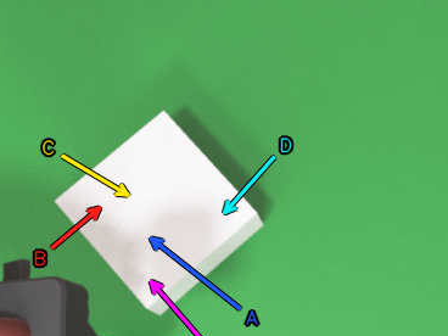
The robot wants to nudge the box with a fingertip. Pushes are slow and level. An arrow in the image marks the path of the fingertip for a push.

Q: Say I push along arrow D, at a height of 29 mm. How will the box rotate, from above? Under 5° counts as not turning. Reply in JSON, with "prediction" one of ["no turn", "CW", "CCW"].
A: {"prediction": "CW"}
